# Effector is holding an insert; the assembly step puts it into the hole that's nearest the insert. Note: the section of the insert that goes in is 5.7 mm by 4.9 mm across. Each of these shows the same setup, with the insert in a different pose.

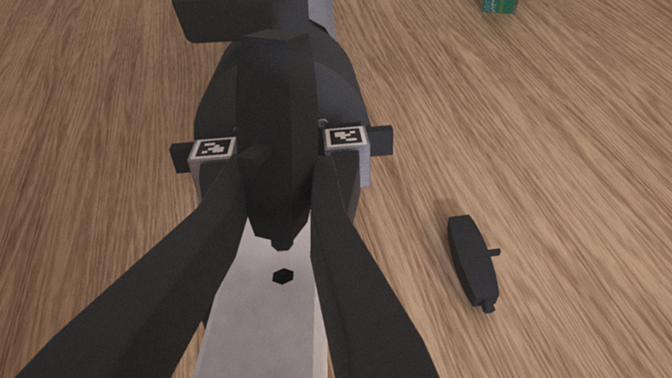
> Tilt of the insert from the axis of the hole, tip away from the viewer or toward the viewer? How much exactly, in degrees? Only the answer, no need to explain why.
3.6° toward
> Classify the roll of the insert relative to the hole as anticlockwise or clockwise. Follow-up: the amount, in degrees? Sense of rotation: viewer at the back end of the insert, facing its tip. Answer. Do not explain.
20.6° clockwise
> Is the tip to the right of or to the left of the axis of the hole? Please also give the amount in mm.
1.1 mm right
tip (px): (282, 245)
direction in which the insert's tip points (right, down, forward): [-0.04, 0.88, 0.47]

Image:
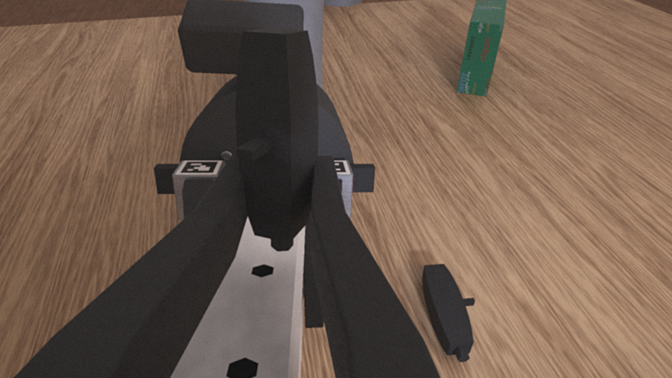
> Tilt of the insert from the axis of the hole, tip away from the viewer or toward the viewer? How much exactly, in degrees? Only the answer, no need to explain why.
2.6° away
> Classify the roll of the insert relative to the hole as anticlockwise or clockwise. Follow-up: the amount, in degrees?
22.6° clockwise
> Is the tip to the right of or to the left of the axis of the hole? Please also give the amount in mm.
5.0 mm right
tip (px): (282, 246)
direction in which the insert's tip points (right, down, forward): [-0.03, 0.91, 0.42]

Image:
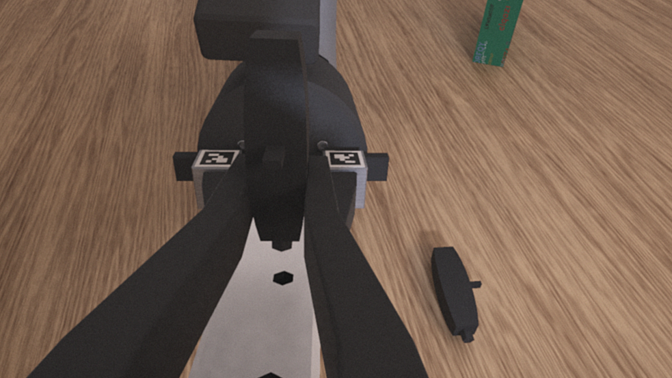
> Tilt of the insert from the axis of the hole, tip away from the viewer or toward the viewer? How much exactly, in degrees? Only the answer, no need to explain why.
0.0°
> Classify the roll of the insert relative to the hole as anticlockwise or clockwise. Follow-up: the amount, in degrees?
0.0°
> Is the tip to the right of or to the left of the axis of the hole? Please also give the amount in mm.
0.0 mm
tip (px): (282, 245)
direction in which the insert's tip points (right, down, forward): [-0.04, 0.88, 0.47]

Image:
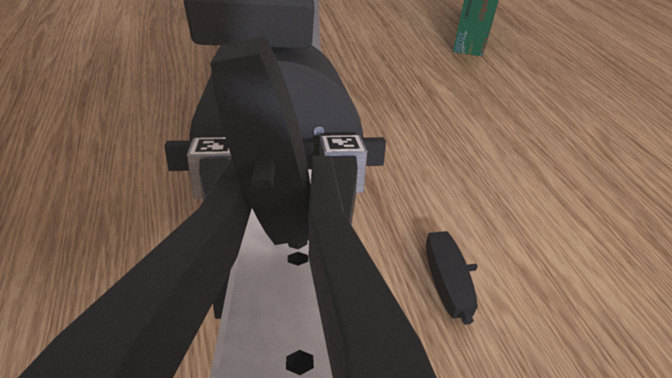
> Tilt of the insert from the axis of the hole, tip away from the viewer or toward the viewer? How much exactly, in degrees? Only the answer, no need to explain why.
7.4° away
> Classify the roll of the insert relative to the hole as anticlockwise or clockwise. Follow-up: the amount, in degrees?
3.8° clockwise
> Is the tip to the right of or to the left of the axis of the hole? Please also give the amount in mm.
0.2 mm right
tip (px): (298, 242)
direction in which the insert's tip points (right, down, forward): [0.17, 0.79, 0.59]

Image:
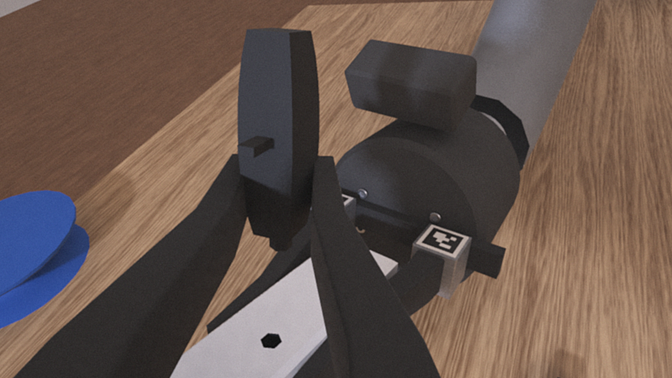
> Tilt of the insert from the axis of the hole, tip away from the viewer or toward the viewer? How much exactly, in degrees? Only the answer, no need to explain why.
4.4° toward
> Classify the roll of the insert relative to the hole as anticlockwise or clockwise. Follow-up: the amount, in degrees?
15.3° anticlockwise
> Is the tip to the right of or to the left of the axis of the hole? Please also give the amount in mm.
3.4 mm right
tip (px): (280, 246)
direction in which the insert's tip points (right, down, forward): [-0.05, 0.91, 0.40]

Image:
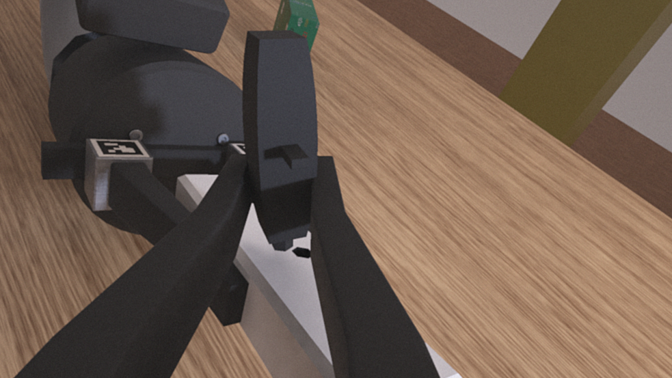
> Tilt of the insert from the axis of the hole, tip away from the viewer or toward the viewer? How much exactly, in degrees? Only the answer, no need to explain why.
7.9° away
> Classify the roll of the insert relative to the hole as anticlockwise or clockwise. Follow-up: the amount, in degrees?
10.8° clockwise
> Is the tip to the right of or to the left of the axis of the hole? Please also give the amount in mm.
5.5 mm left
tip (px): (282, 245)
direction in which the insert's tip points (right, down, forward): [-0.04, 0.88, 0.47]

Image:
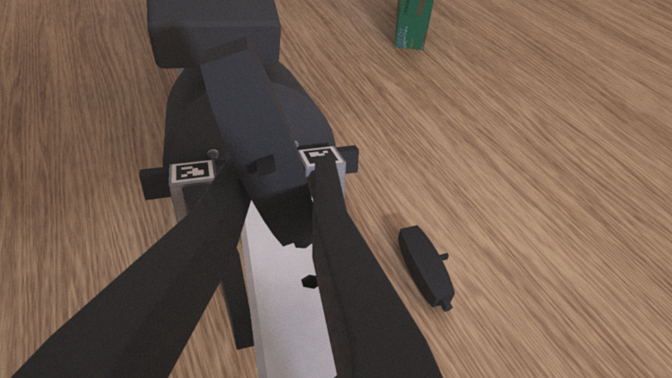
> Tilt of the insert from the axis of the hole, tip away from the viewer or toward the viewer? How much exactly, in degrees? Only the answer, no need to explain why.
4.6° away
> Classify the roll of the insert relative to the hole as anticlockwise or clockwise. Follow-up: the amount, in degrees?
3.4° clockwise
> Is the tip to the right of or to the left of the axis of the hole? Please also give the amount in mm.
1.6 mm left
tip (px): (304, 241)
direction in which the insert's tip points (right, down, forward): [0.26, 0.79, 0.56]

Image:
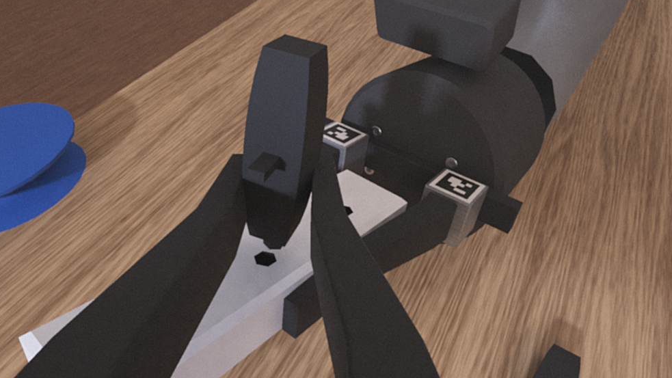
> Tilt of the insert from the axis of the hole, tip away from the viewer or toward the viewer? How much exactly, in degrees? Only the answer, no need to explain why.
1.7° away
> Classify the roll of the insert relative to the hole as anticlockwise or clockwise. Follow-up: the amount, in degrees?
22.5° anticlockwise
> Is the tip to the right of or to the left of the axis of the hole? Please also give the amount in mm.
1.9 mm right
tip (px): (274, 243)
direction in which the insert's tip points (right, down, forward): [-0.17, 0.81, 0.56]
